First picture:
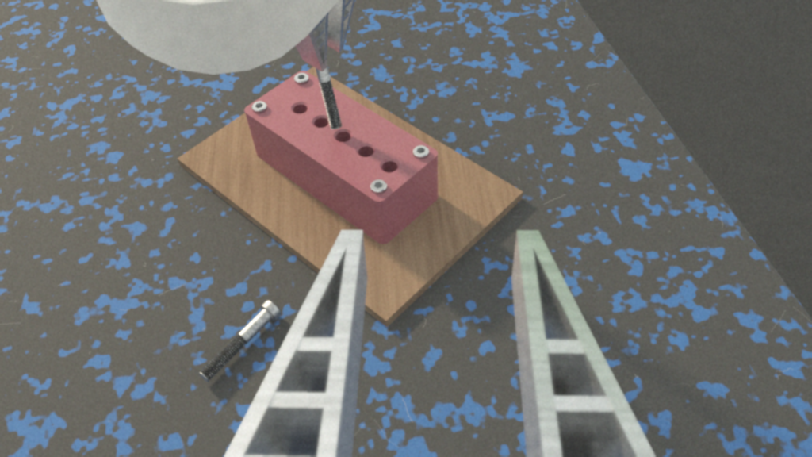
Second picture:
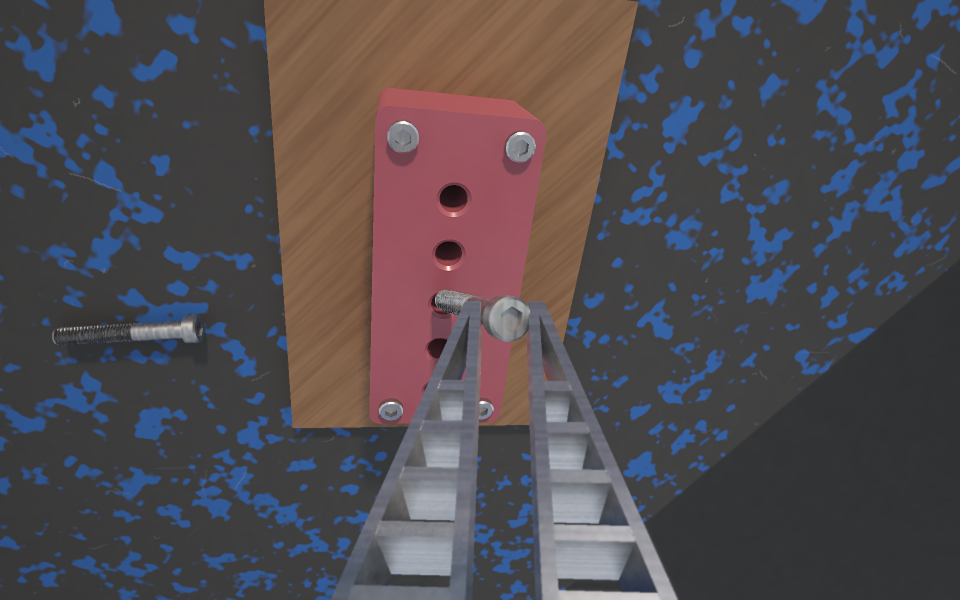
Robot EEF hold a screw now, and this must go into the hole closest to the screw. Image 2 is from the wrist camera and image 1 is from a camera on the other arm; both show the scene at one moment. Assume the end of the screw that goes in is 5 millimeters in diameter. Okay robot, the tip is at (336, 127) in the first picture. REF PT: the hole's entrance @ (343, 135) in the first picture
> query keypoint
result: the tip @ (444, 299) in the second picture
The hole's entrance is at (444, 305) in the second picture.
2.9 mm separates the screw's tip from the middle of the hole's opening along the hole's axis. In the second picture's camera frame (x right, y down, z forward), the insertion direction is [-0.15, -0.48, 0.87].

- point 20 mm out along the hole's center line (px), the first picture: (337, 97)
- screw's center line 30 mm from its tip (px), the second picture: (496, 315)
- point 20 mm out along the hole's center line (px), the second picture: (452, 352)
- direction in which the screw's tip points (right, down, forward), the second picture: [-0.37, -0.09, 0.92]
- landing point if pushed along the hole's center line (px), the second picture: (443, 294)
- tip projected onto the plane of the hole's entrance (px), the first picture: (337, 132)
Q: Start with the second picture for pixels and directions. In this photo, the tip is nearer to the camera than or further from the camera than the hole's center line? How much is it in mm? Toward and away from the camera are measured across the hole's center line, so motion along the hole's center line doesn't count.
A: nearer, 3 mm
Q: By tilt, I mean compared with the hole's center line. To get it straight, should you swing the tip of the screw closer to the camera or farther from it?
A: closer
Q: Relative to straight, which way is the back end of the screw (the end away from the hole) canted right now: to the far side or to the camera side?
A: Camera side
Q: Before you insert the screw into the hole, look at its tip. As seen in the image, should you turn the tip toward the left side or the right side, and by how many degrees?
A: The right side, 17 degrees
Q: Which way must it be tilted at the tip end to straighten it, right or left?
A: right
